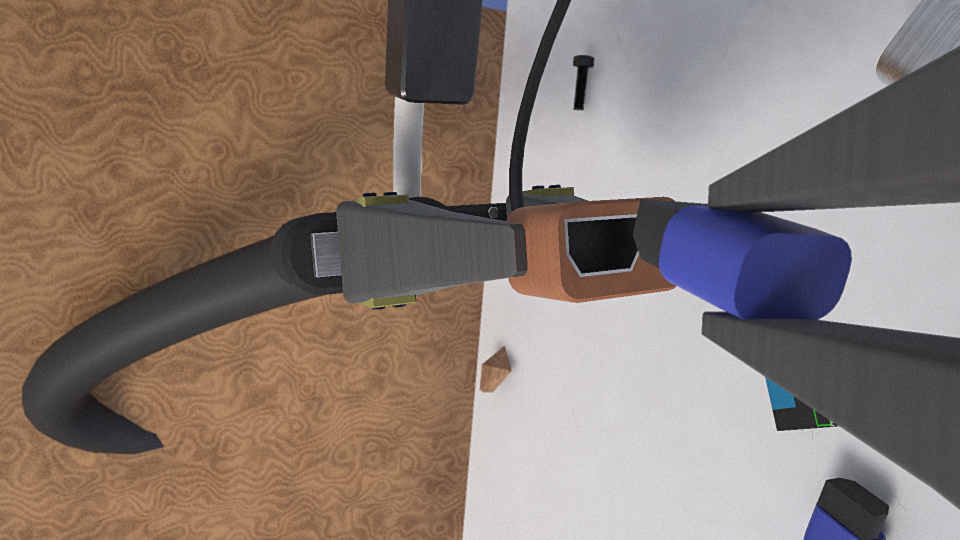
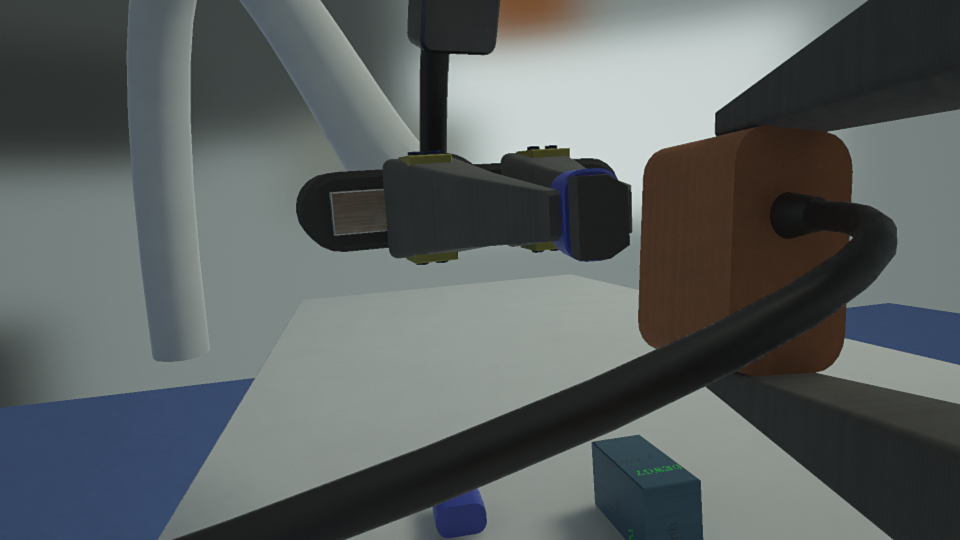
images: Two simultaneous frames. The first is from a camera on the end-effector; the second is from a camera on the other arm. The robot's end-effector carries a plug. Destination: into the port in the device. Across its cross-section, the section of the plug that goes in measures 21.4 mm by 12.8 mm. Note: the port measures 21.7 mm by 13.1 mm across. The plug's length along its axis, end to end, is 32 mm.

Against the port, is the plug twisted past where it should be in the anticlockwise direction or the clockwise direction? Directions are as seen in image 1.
clockwise
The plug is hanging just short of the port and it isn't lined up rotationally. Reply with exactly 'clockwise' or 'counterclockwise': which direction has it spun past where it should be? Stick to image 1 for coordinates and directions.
clockwise
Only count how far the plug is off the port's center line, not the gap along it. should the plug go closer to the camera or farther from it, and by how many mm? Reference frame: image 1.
farther from the camera, 1.7 mm
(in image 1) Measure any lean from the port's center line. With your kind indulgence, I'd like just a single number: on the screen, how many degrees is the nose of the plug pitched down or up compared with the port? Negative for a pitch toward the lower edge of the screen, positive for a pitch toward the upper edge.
+15°
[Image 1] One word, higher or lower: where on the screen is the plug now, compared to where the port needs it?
higher
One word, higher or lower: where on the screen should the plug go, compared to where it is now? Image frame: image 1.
lower
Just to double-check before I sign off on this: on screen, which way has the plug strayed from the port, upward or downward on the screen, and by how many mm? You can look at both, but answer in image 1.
Upward, 3.2 mm
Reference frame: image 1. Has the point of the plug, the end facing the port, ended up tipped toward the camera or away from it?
Away from it
